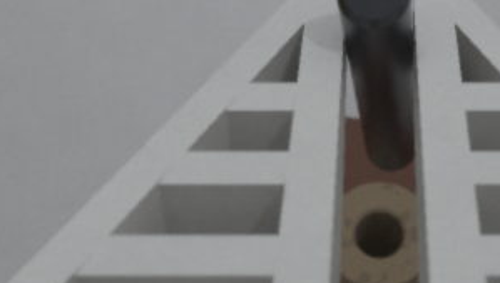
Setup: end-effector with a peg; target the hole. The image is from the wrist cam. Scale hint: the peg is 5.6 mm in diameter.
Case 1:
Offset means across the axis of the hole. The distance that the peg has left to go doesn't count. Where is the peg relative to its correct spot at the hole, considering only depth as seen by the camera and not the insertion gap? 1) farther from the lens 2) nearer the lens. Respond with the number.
1
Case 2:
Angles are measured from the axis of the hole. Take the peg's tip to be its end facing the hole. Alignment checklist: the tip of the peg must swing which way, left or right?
left
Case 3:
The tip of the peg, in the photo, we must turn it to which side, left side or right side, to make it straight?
left
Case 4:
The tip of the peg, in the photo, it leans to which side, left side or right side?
right
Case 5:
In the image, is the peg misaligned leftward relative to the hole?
No
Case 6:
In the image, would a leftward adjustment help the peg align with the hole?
Yes
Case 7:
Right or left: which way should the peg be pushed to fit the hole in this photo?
It should be pushed to the left.
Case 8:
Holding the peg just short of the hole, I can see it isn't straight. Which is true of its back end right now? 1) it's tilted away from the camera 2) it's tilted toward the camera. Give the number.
2
